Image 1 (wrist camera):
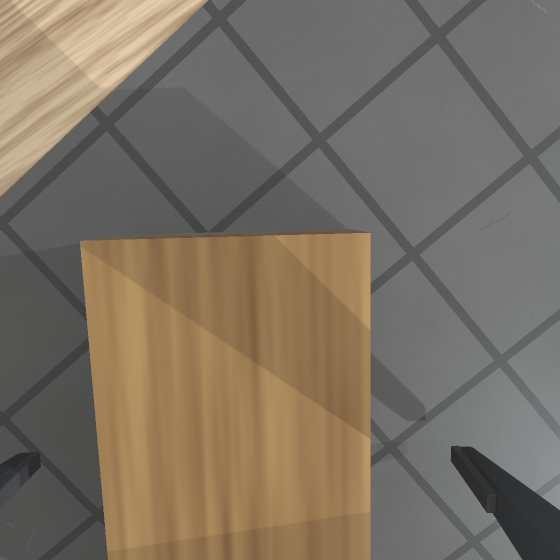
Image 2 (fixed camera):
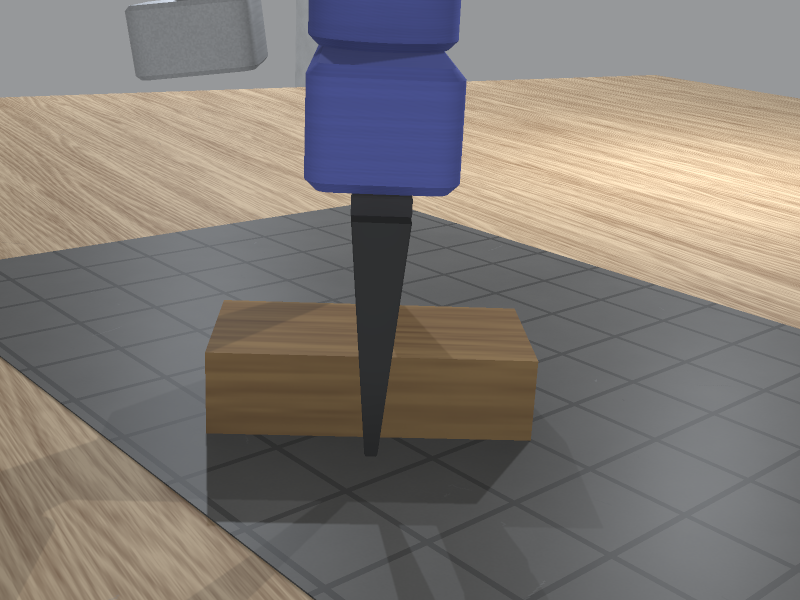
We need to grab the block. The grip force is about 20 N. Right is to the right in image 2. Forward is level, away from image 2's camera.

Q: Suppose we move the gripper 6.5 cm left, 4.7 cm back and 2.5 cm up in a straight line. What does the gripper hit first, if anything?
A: The block
